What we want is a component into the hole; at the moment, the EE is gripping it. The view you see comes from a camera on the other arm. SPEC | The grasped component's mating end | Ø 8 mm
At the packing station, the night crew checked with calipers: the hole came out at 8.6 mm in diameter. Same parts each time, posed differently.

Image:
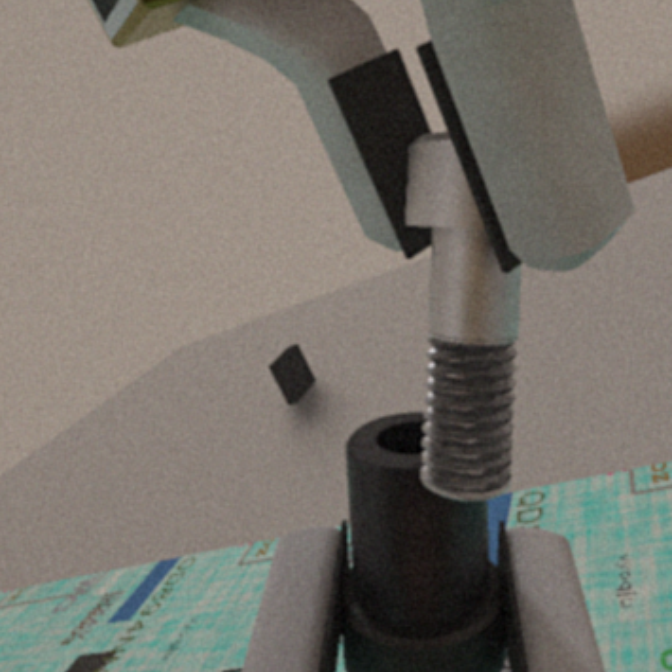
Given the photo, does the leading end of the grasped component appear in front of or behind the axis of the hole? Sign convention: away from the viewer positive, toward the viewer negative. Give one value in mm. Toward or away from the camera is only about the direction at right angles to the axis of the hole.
-12.4
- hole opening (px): [415, 436]
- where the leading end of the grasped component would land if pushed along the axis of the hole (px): [466, 495]
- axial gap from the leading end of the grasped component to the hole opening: 1.2 mm

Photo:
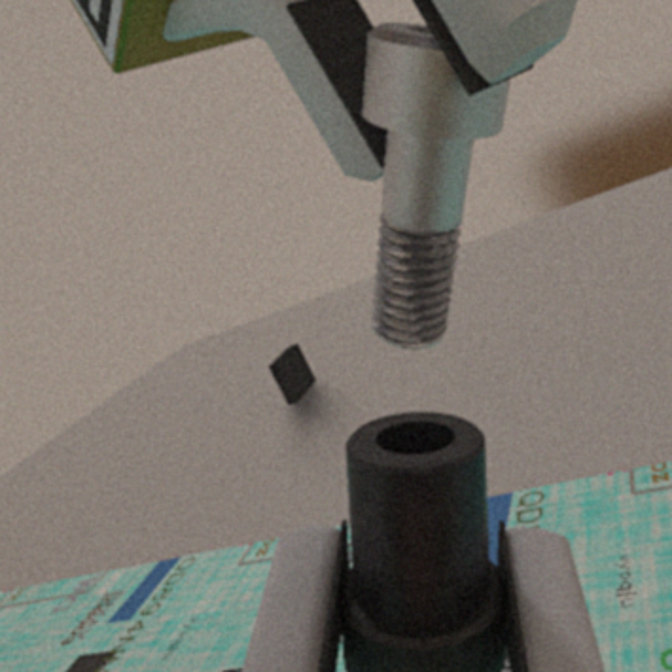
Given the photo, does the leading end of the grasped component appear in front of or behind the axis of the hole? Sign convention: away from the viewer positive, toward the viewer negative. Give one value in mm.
-1.3
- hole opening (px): [415, 436]
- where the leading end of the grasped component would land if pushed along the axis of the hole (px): [413, 442]
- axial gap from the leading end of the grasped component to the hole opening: 12.1 mm

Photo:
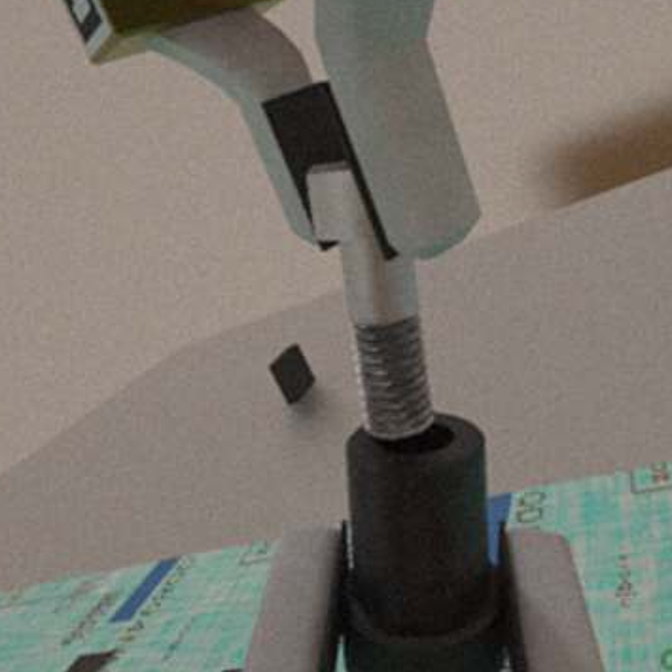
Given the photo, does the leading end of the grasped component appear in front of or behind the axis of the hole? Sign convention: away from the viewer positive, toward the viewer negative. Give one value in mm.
+2.7
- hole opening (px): [415, 436]
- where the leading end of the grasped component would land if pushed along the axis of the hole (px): [399, 427]
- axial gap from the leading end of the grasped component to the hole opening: 0.5 mm

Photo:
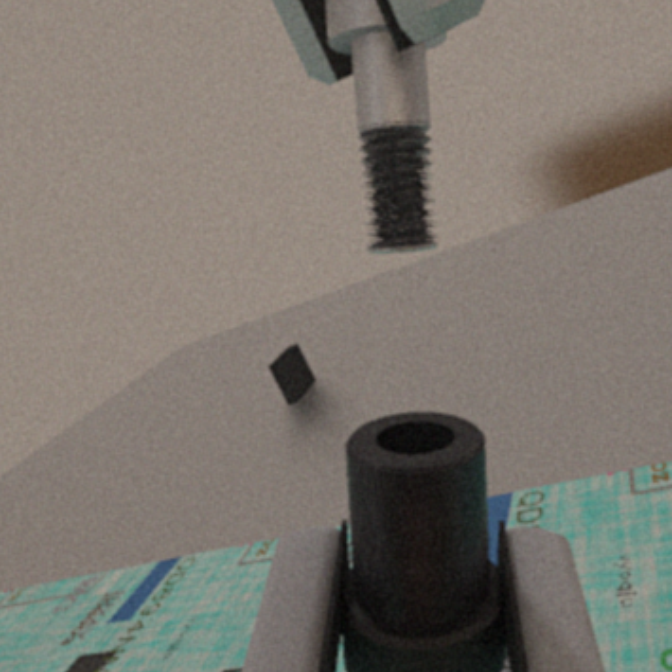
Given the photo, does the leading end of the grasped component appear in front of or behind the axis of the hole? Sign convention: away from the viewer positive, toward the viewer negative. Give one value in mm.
+1.4
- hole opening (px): [415, 436]
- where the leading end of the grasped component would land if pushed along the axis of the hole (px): [411, 431]
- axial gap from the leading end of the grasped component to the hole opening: 20.0 mm
